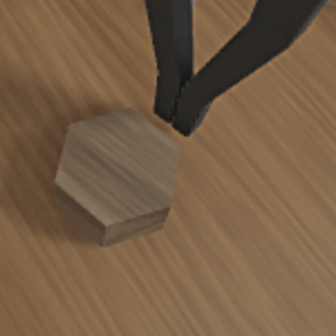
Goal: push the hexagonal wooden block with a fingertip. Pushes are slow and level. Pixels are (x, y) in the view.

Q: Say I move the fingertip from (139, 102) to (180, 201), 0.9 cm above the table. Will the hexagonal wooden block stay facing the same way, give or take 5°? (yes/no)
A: no
